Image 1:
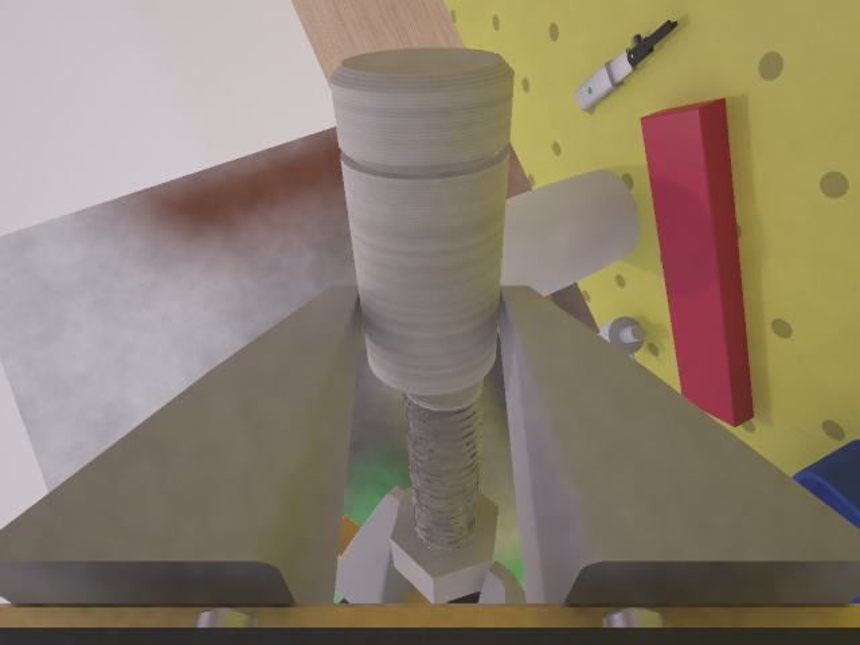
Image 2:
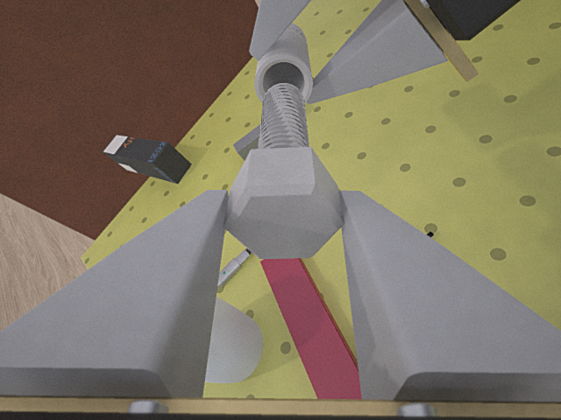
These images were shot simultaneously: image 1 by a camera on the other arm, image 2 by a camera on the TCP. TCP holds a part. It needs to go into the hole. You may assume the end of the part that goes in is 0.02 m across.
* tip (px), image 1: (443, 378)
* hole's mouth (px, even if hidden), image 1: (431, 349)
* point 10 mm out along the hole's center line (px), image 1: (432, 382)
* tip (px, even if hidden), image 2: (283, 102)
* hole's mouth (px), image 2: (283, 85)
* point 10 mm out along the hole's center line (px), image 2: (283, 94)
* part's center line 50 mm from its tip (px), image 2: (283, 166)
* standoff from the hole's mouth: 11.1 mm
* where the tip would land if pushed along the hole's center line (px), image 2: (283, 92)
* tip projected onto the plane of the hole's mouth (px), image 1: (442, 342)

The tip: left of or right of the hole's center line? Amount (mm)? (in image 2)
right, 0.2 mm

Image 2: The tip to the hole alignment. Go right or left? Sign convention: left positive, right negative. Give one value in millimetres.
0.2

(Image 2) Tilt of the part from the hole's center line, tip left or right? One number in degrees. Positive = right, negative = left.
0

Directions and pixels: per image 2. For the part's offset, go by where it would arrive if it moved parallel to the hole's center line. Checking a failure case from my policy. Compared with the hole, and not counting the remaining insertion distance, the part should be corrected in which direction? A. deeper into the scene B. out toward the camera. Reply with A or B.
B

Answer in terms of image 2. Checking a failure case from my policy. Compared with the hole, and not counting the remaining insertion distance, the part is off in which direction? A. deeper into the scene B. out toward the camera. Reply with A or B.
A

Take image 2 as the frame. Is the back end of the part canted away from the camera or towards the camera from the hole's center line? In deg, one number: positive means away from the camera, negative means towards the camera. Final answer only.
0
